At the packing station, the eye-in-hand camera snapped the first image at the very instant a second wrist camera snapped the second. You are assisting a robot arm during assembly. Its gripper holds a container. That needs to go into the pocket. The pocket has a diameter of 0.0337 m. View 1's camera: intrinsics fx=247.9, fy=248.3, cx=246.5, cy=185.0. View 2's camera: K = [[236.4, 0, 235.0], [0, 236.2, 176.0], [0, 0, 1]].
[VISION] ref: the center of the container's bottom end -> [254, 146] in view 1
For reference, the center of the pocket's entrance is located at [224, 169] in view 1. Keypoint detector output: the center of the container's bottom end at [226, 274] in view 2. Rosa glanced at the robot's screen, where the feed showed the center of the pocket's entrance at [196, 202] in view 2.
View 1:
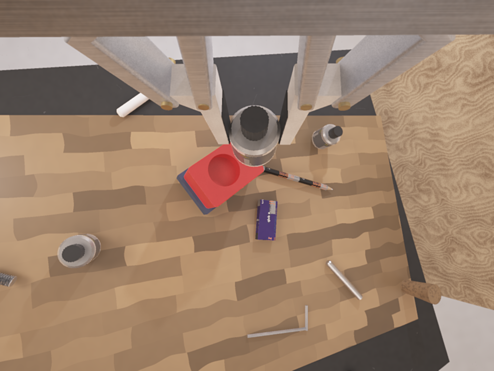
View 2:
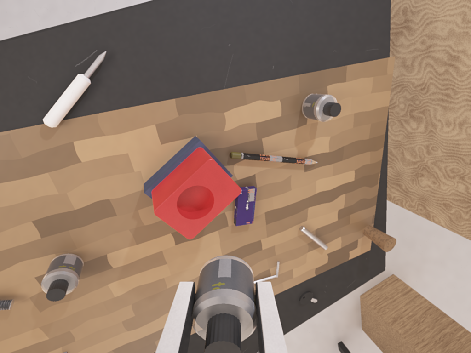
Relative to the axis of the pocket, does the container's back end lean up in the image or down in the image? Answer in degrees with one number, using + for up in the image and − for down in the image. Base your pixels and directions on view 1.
+2
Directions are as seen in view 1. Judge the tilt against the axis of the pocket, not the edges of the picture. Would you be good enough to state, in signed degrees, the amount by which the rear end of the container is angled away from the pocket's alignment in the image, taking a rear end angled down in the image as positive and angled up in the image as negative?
-2°
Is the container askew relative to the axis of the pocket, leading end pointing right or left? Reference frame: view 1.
Right
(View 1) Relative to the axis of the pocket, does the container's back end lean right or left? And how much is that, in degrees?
21 degrees left
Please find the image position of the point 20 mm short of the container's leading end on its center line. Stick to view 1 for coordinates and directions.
[254, 135]
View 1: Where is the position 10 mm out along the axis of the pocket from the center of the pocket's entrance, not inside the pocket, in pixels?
[226, 168]
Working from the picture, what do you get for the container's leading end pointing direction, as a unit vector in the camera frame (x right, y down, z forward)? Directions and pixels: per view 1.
[0.03, 0.17, 0.99]
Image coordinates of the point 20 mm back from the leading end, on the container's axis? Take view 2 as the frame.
[225, 305]
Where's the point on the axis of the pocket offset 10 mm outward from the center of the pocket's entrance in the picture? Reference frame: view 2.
[198, 208]
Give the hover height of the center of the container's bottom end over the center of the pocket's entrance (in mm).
88.9
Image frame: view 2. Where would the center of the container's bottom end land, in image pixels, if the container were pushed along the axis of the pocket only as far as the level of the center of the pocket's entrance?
[193, 203]
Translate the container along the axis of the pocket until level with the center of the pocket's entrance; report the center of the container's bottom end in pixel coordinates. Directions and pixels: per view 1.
[222, 169]
